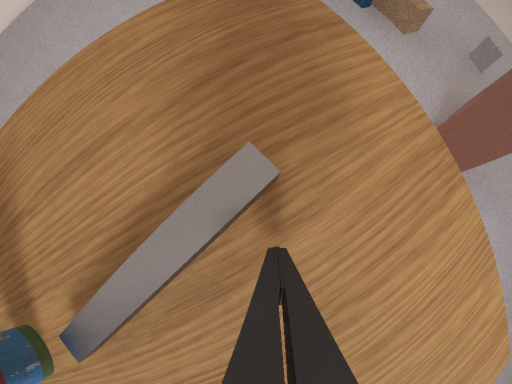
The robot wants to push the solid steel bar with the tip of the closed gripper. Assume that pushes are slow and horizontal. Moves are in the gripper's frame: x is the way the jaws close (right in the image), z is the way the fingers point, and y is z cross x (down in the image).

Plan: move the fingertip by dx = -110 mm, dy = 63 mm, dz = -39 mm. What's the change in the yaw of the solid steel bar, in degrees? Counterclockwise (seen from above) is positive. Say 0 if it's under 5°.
0
